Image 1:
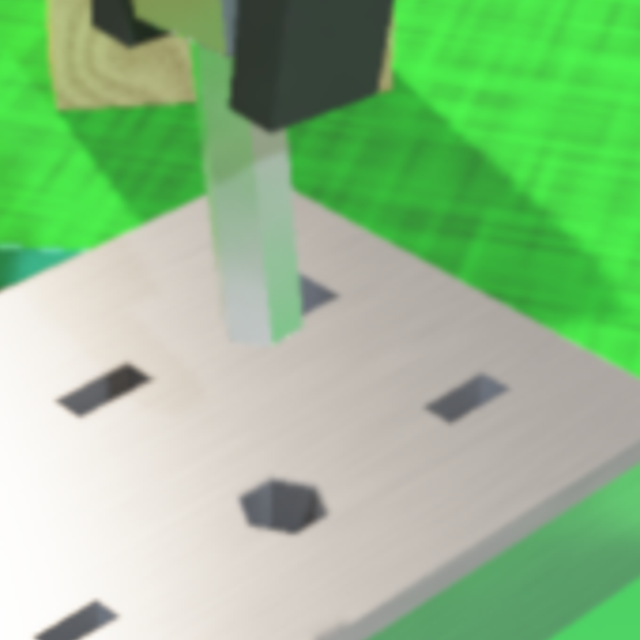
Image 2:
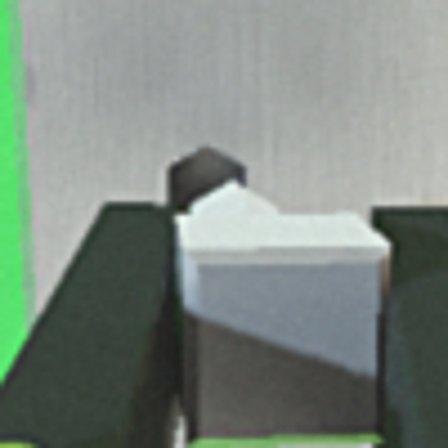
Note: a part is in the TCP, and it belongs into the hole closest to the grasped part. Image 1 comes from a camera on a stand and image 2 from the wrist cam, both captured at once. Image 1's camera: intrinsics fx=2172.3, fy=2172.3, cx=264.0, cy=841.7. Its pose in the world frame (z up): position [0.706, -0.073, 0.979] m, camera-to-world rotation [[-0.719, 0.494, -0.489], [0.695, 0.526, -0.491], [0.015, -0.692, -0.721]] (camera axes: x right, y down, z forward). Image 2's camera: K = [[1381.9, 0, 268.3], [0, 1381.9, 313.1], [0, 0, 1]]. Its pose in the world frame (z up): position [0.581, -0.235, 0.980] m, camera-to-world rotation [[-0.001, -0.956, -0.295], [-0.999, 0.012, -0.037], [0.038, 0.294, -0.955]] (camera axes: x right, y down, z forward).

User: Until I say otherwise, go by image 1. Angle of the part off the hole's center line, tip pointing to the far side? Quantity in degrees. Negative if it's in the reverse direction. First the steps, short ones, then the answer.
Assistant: If it were straight, the part would be seen about 57° from end-on
It's seen about 56° from end-on
Its back end leans 57 - 56 = 1° to the near side, so its tip points to the far side
Answer: 1

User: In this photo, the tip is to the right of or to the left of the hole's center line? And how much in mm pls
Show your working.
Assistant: Tip at (262,326), hole at (283,505)
Gap along the axis ≈ 26.2 mm
Pushed straight in, it lands at (259,499)
Its miss has a component of 24.0 px left
Scale that way ≈ 7.67 px/mm
Offset = 24.0 / 7.67 = 3.1 mm
Answer: Left, 3.1 mm

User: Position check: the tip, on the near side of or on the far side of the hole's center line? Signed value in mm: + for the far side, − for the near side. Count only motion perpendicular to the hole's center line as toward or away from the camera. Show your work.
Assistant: Image 1: tip at (262,326), hole at (283,505)
Image 2: tip at (232,227), hole at (206,191)
Let g be the gap along the axis, d the offset away from image 1's camera, and s the offset to the right in image 1
s ≈ -3.1 mm
In image 1 it looks 21.5 mm out along the axis: 0.79 g + 0.61 d = 21.5
In image 2 it looks 2.9 mm across the axis (right is positive): 0.73 d - 0.68 s = 2.9
Solving: g = 26.4 mm, d = 1.1 mm
Answer: 1.1

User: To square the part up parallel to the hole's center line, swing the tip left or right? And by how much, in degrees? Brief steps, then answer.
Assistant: Tip at (262,326)
30 mm back along its center line: (239,97)
If it were straight, that would be at (265,94)
The difference has a component of 26.6 px left
At about 8.95 px/mm, that's 26.6 / 8.95 = 3.0 mm
Its back end leans asin(3.0 / 30) = 6° that way, so its tip points right
Answer: Left, 6°
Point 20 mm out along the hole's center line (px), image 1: (286,375)
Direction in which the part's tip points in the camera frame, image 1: [0.08, 0.68, 0.73]
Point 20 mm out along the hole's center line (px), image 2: (205,227)
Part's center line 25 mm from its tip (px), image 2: (250,268)
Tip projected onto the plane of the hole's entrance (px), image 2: (229,179)

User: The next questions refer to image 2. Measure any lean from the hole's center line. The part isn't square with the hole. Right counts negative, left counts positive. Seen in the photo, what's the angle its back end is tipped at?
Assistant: -3°

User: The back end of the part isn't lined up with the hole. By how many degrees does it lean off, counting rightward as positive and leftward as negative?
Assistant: +3°
